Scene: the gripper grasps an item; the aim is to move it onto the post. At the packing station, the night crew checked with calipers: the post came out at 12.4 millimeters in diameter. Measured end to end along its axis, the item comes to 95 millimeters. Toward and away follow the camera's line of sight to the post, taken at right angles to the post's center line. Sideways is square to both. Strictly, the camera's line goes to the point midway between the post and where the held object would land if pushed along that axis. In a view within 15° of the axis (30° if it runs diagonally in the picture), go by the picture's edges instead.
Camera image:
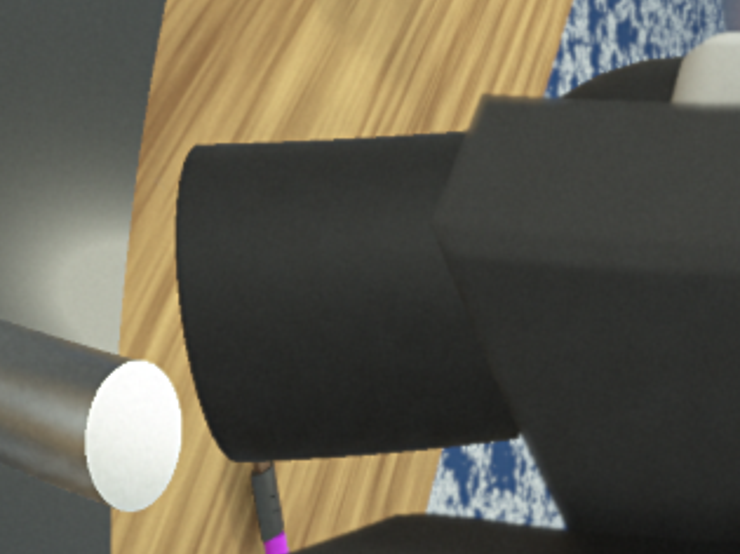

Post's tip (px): [135, 437]
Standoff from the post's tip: 8.2 mm
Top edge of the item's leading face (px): [202, 150]
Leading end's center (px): [212, 303]
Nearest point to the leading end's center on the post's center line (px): [219, 461]
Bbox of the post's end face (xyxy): [85, 361, 180, 511]
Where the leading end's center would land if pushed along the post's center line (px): [129, 285]

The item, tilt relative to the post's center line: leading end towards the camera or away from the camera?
Towards

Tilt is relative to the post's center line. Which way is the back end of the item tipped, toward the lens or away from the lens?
Away from the lens

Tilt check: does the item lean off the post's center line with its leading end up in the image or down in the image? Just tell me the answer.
Down
